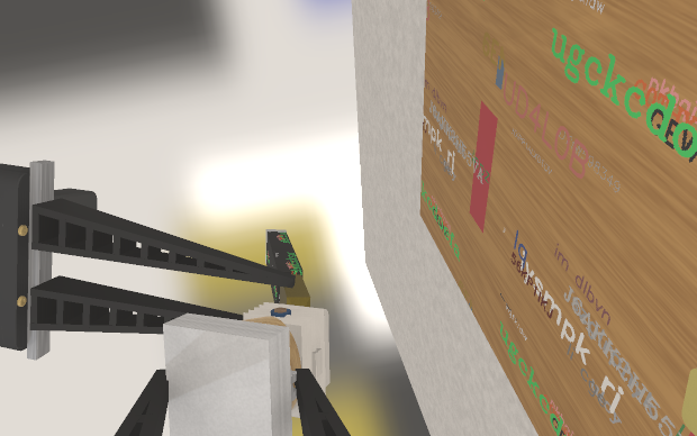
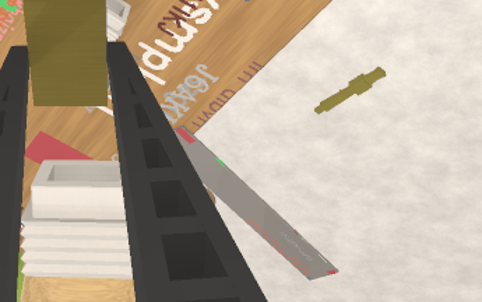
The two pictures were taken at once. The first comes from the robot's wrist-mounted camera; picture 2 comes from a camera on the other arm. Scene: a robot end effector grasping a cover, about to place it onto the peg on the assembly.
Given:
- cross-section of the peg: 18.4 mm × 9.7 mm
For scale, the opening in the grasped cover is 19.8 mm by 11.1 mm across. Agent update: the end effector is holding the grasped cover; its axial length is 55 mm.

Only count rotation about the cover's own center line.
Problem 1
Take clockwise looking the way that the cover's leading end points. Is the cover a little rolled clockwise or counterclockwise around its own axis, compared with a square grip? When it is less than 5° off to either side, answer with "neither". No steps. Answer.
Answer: neither
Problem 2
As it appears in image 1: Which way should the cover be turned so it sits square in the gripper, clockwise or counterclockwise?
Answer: Clockwise
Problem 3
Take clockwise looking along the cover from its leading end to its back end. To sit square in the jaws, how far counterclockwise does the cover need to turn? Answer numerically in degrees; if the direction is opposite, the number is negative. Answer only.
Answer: 4
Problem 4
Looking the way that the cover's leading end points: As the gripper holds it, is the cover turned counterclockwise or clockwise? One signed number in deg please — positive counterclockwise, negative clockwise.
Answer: 4
